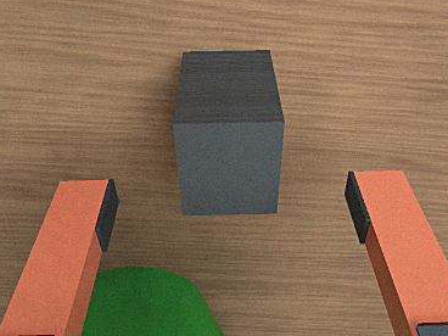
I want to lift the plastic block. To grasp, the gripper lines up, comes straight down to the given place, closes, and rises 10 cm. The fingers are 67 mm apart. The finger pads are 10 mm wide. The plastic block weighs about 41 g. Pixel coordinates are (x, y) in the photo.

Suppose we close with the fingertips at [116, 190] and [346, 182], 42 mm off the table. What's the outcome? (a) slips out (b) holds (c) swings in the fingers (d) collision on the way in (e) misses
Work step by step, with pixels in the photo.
Way in: clear.
Between the pads: nothing. They close 5 mm short of it.
Answer: e
